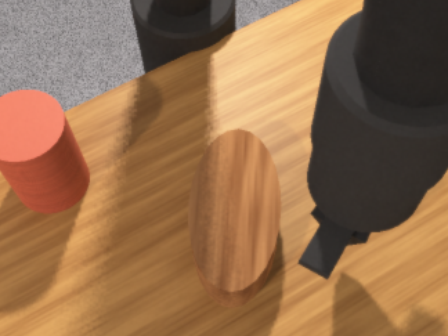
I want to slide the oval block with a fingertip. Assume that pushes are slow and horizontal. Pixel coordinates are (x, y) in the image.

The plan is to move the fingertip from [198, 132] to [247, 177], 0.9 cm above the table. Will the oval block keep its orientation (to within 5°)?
No
